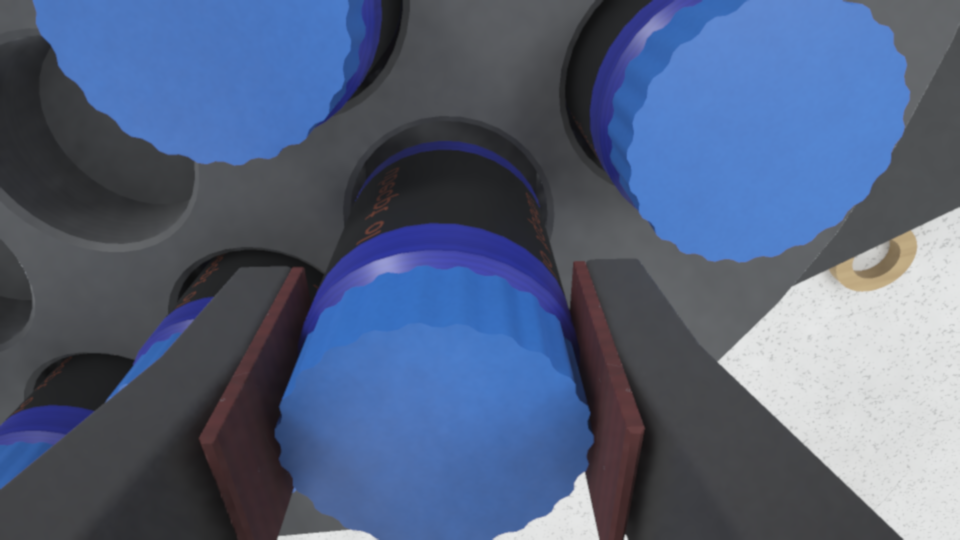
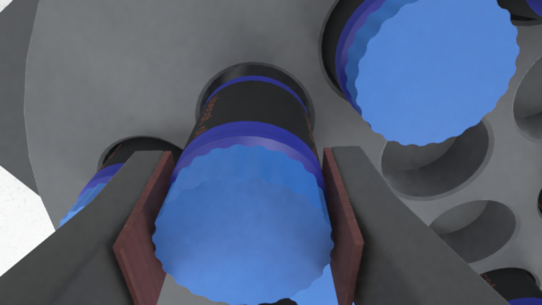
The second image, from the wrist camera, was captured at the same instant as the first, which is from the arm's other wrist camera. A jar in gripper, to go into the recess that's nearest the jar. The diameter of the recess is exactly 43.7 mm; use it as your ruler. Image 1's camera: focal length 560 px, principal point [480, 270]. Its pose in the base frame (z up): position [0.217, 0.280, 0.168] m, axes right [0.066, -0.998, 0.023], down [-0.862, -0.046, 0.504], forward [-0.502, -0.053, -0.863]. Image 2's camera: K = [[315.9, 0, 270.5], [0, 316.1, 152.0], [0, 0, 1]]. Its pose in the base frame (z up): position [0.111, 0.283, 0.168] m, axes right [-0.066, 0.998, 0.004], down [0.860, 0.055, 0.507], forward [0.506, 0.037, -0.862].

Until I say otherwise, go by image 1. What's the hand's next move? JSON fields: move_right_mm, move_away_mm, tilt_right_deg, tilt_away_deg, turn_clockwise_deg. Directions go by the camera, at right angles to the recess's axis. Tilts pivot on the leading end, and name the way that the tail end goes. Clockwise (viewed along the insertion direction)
{"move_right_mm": 0.1, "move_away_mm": 0.0, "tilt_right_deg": 0, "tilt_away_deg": 0, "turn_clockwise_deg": 0}
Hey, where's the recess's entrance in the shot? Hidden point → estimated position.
[449, 221]
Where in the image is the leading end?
[448, 229]
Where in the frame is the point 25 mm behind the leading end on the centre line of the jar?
[444, 292]
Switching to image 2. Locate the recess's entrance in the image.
[255, 121]
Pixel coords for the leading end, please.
[255, 126]
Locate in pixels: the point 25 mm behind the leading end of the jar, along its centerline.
[251, 161]
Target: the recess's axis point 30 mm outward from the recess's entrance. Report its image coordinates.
[251, 163]
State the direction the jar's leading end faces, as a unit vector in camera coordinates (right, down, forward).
[0.00, -0.51, 0.86]
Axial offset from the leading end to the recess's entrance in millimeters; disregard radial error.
4.0 mm
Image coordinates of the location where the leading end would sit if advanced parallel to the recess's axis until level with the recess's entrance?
[255, 121]
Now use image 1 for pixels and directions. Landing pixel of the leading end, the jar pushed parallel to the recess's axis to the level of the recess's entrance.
[448, 221]
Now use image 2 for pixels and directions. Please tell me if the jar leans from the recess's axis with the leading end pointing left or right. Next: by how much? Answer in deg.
0 deg
